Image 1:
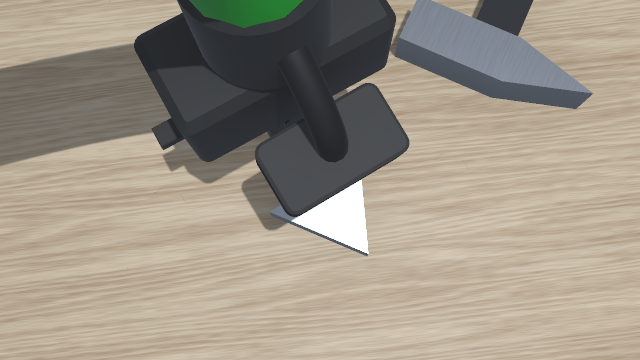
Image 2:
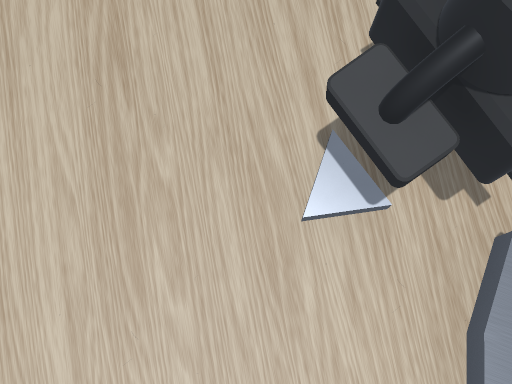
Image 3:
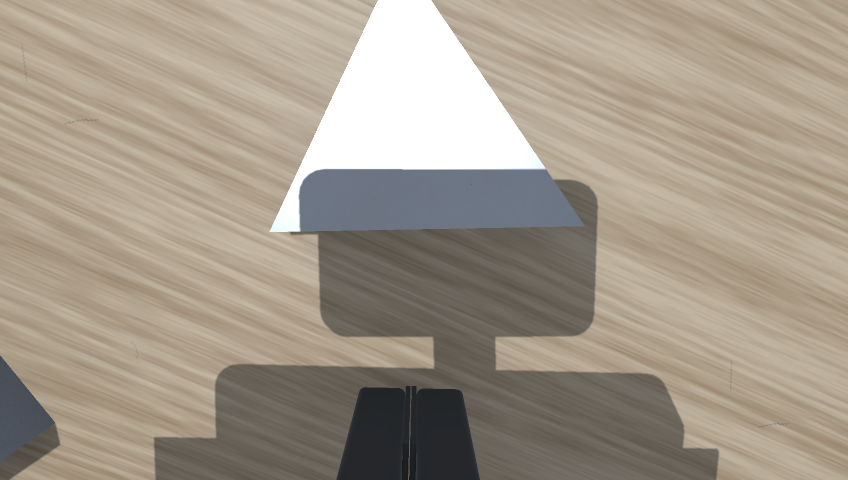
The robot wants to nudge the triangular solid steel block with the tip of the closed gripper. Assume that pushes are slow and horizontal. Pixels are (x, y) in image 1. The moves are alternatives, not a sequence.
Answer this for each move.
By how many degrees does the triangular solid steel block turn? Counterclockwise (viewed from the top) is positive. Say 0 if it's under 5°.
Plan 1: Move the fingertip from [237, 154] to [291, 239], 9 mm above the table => 36
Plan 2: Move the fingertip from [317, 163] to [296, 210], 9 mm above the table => 16
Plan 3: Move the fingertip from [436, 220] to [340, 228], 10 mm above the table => -38
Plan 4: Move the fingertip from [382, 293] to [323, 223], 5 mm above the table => 0
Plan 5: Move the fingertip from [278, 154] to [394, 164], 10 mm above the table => -24
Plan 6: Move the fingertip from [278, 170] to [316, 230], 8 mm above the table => 29
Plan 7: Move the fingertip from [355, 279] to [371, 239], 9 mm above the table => 24
